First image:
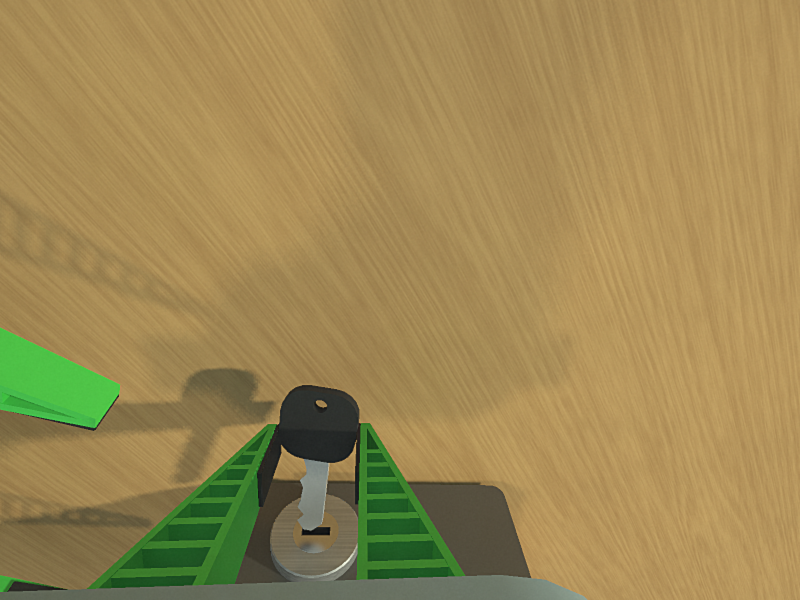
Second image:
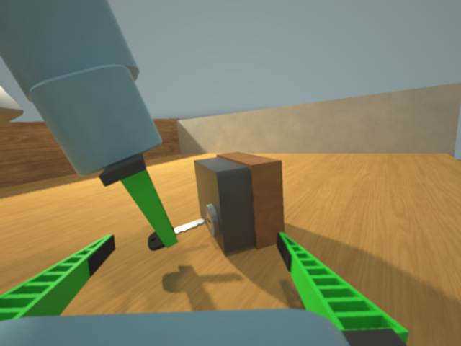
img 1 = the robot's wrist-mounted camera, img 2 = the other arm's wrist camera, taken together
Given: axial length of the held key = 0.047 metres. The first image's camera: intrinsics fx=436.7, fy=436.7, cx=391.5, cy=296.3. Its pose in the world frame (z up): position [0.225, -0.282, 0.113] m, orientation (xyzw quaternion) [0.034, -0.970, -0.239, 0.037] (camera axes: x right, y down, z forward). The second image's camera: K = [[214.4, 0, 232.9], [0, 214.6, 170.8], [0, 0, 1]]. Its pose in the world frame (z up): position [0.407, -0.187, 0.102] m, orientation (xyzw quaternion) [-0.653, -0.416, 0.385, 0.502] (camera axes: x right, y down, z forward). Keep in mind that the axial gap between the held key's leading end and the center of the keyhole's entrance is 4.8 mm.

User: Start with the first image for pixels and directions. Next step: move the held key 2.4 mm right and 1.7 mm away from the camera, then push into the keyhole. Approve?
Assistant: No. Swing the held key's back end 5 degrees left and 11 degrees towards the camera, pivoting on its tip. Turn it 8 degrees counterclockwise, as seen from its back end. Then make that move, and slide it straight in.

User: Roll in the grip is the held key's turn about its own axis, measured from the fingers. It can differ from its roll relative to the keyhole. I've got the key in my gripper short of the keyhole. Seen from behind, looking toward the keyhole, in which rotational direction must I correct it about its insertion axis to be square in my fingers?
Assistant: Counter-clockwise

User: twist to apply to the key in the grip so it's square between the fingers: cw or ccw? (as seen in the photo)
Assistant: ccw
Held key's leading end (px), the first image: (308, 527)
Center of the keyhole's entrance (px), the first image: (316, 531)
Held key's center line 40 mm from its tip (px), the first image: (320, 413)
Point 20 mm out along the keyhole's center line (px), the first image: (316, 488)
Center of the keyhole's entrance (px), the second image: (209, 221)
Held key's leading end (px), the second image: (204, 221)
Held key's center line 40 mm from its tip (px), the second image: (157, 239)
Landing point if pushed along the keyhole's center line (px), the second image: (209, 219)
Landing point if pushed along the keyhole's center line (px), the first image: (308, 536)

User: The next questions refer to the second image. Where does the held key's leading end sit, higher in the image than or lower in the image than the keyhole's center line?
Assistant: Higher
